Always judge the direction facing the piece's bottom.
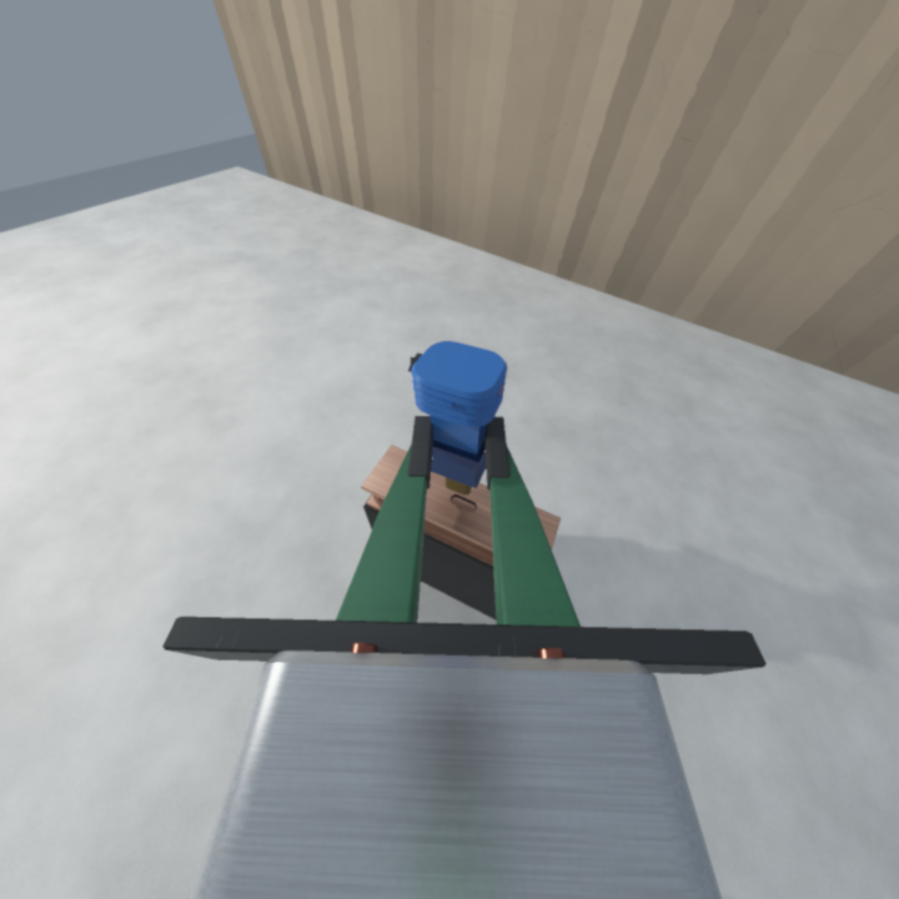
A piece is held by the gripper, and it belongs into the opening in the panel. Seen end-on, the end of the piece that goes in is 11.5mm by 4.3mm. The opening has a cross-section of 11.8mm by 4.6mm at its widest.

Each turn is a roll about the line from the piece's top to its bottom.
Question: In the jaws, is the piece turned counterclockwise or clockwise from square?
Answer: counterclockwise

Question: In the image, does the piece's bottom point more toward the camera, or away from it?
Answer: away

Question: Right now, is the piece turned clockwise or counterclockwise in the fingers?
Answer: counterclockwise
